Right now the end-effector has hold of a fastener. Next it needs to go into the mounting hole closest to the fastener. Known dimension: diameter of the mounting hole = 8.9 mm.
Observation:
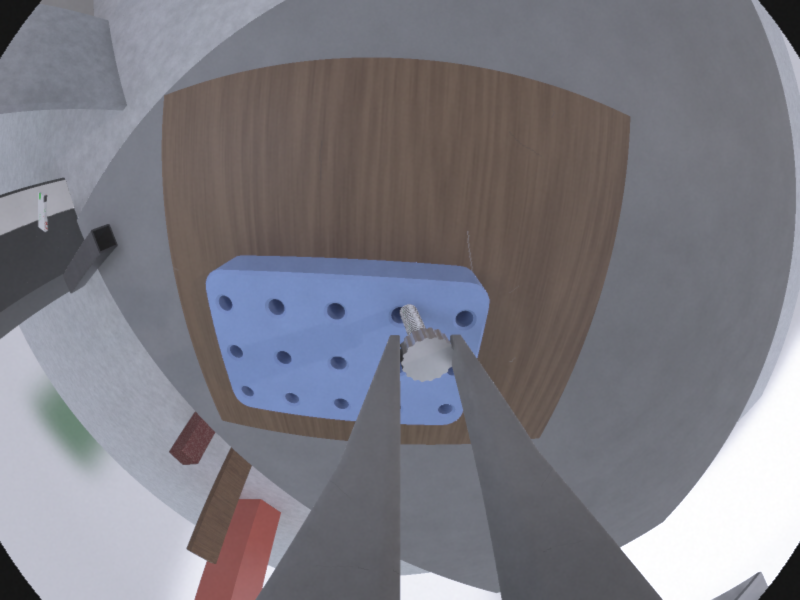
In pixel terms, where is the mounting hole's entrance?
x=400, y=316
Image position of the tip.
x=408, y=311
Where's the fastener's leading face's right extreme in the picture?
x=416, y=310
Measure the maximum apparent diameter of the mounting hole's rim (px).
19 px
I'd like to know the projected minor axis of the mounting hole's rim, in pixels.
17 px
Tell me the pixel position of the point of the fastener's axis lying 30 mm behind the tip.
x=423, y=348
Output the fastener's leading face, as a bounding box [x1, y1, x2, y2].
[400, 304, 416, 318]
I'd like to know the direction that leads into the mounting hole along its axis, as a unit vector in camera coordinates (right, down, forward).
[0.00, -0.42, 0.91]
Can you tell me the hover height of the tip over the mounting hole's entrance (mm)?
2 mm
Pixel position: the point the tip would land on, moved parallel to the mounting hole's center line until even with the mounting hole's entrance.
x=408, y=309
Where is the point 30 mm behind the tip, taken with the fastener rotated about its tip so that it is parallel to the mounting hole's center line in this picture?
x=410, y=348
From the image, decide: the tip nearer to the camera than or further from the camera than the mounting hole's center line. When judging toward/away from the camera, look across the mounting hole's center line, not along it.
nearer
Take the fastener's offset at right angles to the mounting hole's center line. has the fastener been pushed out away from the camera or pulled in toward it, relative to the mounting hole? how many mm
pulled in toward the camera, 4 mm
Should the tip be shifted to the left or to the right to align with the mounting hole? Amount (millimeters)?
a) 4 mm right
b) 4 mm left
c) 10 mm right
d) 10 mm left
b
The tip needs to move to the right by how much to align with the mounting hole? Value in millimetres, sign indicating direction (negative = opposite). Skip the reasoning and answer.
-4
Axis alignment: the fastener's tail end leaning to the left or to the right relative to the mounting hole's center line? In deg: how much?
right, 9°
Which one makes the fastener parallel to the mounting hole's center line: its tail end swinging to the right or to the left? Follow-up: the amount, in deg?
left, 9°
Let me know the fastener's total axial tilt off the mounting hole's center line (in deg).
9°
